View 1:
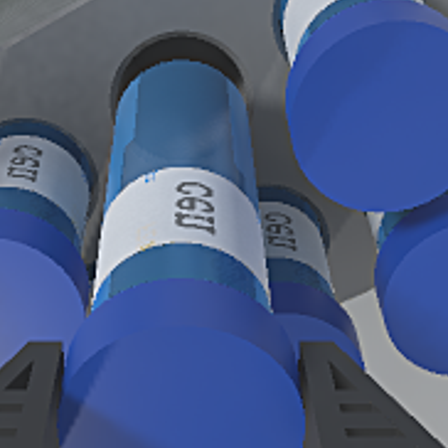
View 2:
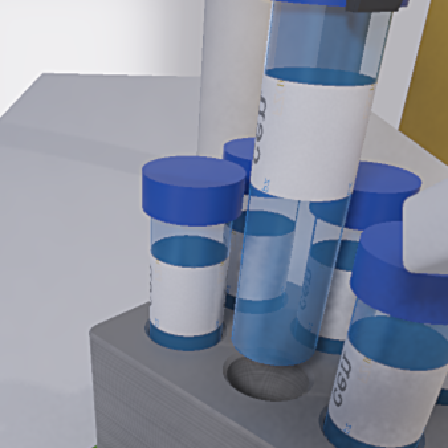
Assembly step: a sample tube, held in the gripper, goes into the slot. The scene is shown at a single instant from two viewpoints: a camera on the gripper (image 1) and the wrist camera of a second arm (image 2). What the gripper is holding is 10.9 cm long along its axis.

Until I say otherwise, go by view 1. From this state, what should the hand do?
It's lined up and straight, so slide it straight in.
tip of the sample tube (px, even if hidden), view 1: (182, 123)
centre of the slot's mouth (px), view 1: (181, 103)
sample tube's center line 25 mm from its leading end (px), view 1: (181, 172)
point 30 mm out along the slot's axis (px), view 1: (182, 157)
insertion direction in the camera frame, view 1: [0.00, -0.58, 0.81]
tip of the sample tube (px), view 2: (272, 344)
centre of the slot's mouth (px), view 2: (268, 372)
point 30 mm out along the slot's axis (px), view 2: (280, 297)
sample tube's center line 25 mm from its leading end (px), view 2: (284, 277)
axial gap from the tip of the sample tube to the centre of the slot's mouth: 12 mm
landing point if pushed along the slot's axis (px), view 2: (268, 372)
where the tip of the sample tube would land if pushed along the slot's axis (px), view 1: (182, 103)
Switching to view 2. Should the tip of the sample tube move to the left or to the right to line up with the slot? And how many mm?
0 mm
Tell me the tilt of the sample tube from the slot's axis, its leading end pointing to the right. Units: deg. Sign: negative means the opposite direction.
-1
